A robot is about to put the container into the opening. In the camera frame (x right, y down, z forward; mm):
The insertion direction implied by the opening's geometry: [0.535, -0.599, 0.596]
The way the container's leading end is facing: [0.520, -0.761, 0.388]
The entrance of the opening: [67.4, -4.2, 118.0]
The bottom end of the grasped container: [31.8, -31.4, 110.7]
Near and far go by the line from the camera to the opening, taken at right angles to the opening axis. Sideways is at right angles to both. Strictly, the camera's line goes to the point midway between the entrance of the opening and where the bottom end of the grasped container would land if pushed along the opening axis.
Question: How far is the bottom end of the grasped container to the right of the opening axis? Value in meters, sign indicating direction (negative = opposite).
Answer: -0.040

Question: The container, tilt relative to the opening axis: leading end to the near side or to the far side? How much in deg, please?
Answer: near side, 15°

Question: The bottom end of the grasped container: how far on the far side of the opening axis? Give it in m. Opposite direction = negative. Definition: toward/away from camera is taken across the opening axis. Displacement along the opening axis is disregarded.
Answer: -0.020
